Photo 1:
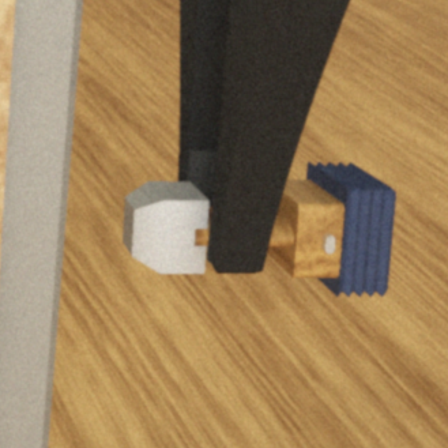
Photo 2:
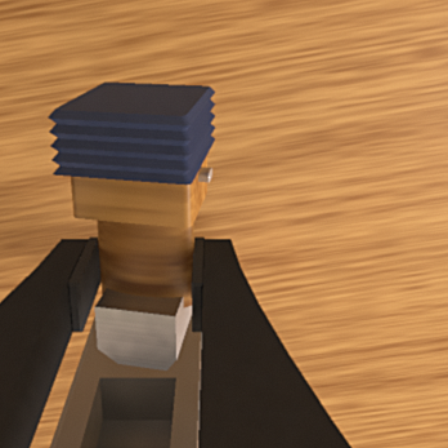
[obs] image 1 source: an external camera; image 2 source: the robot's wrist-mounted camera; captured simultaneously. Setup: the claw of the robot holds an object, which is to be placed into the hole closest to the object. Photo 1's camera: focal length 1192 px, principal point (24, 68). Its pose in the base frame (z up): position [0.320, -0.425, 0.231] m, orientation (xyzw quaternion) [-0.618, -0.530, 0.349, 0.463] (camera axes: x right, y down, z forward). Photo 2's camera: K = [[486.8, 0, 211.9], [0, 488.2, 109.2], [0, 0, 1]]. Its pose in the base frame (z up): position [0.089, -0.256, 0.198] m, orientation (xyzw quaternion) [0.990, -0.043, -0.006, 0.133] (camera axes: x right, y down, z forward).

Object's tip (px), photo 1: (128, 226)
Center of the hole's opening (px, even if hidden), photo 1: (54, 213)
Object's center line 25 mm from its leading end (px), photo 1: (227, 226)
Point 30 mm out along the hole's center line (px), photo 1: (172, 214)
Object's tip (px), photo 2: (149, 348)
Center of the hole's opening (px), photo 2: (131, 410)
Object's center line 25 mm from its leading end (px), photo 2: (146, 256)
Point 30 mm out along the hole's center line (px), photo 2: (126, 307)
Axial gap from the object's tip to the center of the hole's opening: 17.7 mm
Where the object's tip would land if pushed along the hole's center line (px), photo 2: (152, 408)
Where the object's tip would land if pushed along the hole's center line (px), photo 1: (57, 225)
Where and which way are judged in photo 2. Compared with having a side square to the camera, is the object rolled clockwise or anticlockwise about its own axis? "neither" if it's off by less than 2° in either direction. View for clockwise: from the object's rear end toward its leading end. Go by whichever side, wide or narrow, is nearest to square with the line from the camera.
Clockwise
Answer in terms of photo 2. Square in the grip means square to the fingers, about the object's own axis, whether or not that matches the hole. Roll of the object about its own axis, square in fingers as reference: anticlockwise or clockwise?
Clockwise
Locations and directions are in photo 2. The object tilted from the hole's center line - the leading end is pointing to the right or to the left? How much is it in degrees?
0°
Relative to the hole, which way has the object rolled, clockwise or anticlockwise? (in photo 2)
Clockwise
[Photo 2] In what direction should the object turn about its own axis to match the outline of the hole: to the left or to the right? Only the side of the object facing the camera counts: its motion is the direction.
Right
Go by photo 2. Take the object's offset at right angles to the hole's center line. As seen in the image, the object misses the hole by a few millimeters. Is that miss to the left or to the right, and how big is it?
To the right, 5.0 mm
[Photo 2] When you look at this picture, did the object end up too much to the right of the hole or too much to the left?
right
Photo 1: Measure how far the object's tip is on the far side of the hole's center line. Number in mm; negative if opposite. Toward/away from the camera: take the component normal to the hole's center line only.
-4.1
